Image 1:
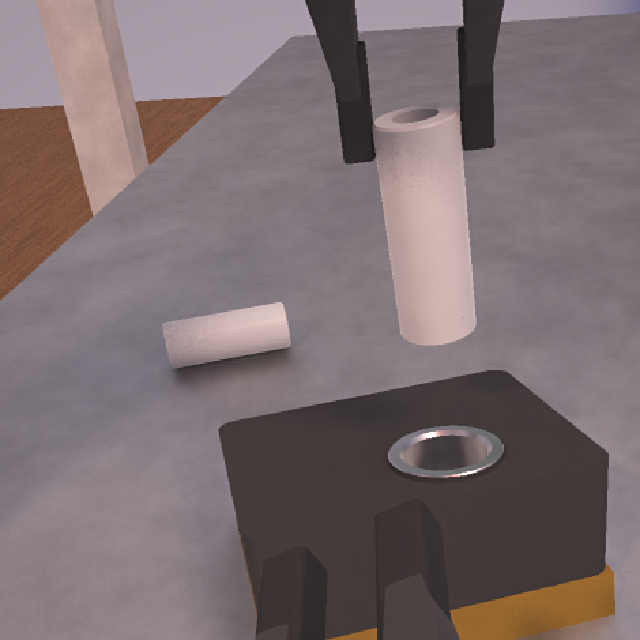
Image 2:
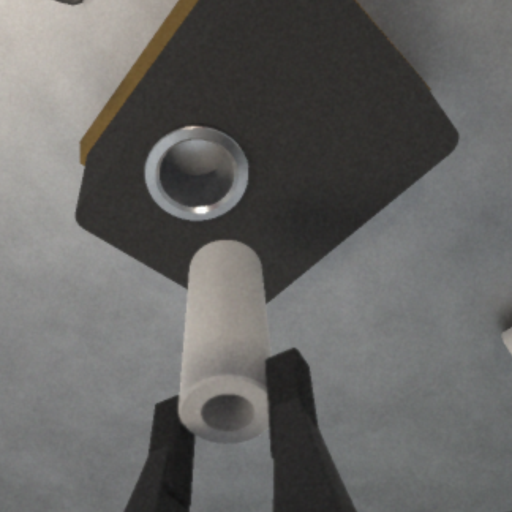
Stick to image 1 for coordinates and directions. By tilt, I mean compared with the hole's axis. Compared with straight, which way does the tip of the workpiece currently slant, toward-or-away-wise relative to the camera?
Away from the camera
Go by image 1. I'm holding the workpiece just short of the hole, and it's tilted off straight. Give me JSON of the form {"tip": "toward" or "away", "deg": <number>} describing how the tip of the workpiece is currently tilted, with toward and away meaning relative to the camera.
{"tip": "away", "deg": 9}
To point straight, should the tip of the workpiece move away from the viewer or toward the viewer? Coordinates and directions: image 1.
toward
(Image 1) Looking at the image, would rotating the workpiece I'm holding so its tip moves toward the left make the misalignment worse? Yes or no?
No
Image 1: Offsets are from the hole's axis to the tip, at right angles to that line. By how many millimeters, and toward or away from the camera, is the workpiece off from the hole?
17 mm away from the camera.
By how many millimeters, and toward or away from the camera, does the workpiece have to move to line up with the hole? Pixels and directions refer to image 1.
17 mm toward the camera.
